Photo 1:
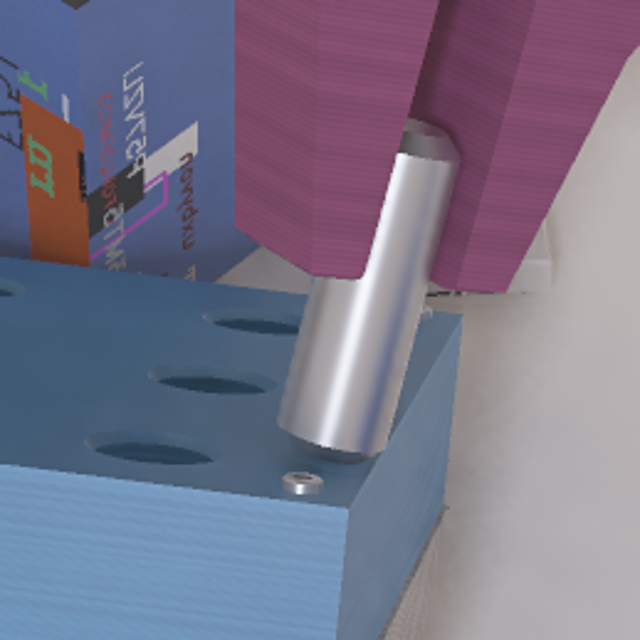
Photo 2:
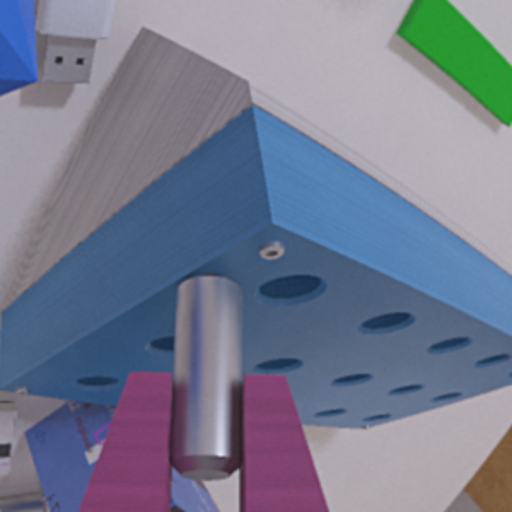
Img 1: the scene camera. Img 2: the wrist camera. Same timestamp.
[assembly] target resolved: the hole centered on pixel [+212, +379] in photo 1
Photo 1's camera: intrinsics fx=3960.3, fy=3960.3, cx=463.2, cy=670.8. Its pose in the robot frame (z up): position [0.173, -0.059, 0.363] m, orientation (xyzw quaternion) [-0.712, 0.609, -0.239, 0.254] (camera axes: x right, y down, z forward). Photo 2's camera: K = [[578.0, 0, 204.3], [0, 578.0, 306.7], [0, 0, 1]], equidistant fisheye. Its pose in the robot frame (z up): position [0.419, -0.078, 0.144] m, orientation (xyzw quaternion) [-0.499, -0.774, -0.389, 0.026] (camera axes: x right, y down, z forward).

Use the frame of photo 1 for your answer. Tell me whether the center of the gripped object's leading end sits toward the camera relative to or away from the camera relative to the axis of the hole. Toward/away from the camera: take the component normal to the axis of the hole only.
toward
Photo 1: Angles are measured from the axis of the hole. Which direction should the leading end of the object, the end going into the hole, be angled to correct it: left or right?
right
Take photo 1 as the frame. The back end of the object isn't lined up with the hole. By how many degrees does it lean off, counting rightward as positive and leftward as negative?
+8°
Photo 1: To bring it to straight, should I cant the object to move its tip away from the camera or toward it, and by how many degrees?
Tip toward the camera, 2°
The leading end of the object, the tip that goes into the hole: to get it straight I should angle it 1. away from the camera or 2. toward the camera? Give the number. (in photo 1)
2
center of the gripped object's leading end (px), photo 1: (326, 451)
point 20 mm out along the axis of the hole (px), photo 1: (229, 200)
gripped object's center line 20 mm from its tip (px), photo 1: (374, 265)
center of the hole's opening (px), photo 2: (176, 346)
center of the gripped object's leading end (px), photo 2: (209, 284)
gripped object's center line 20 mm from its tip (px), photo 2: (207, 388)
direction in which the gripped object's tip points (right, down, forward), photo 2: [0.02, -0.87, 0.49]
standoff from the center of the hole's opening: 1 mm
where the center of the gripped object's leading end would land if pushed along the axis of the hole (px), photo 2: (209, 280)
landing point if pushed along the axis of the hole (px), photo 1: (325, 457)
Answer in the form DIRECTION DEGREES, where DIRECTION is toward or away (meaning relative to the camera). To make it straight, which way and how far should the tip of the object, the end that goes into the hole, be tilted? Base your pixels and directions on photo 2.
toward 6
